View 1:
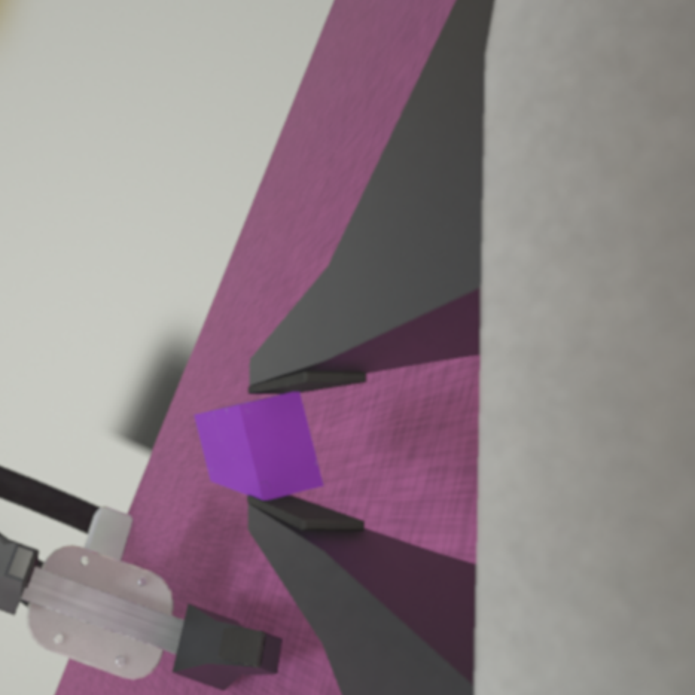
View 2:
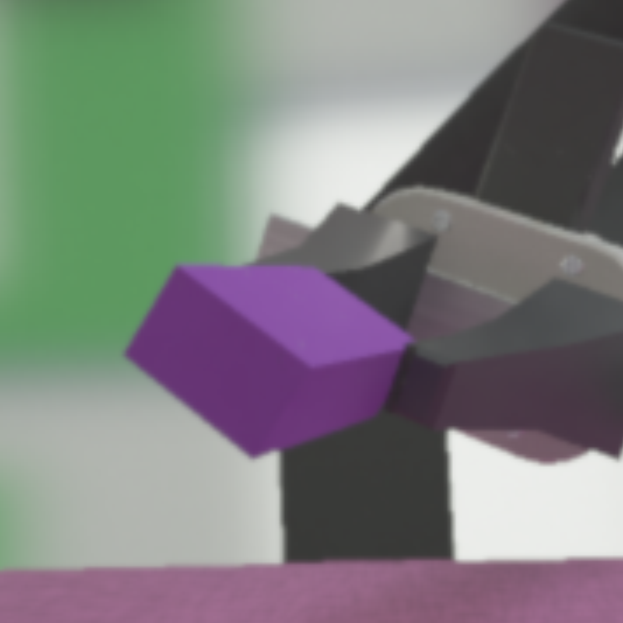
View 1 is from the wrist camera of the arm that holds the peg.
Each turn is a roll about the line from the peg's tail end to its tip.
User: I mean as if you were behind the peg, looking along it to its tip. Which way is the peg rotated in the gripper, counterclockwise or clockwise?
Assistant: Counterclockwise
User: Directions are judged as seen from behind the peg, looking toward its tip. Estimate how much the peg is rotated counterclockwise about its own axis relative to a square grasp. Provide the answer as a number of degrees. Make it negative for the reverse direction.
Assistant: 14.5
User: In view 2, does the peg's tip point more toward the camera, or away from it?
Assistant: Toward
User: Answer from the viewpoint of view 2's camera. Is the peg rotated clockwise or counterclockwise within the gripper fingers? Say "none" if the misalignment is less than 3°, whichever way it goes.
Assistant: Clockwise
